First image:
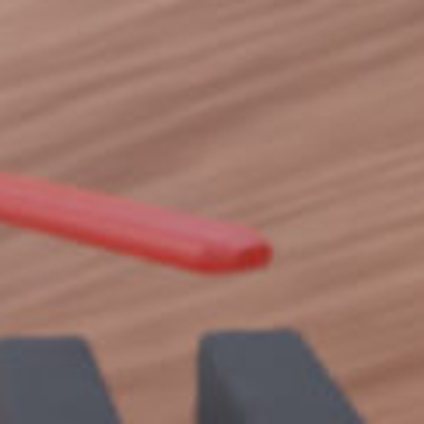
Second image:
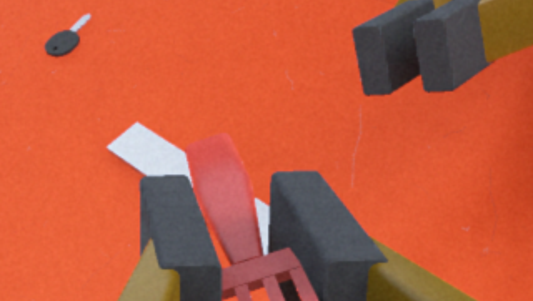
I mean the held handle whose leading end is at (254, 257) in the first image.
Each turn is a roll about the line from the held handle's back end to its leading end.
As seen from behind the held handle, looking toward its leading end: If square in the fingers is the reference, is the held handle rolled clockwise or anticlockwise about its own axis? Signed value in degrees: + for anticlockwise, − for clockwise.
18.8
